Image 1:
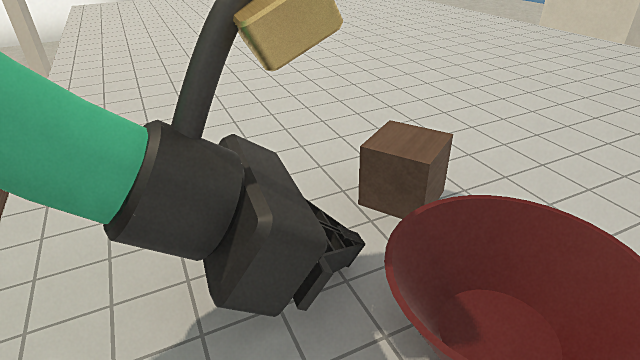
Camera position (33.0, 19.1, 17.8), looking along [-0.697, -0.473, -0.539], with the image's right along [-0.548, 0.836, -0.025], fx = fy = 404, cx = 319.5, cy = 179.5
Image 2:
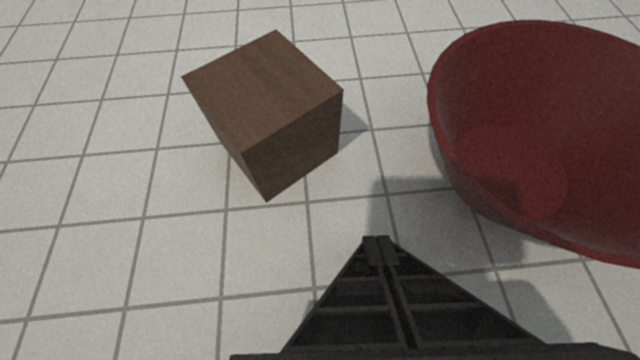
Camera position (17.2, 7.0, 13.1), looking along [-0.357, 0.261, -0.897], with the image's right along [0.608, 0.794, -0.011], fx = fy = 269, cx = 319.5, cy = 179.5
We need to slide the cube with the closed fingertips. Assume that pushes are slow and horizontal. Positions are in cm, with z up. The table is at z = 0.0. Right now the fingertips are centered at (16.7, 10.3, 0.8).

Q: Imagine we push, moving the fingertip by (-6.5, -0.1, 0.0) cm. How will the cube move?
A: It slides along with almost no turn.

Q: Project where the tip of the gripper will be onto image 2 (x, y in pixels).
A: (289, 154)

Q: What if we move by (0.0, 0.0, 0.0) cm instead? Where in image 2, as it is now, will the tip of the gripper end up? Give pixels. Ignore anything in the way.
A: (373, 250)

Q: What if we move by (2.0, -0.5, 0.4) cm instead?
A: (400, 297)

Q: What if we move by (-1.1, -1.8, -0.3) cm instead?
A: (327, 258)
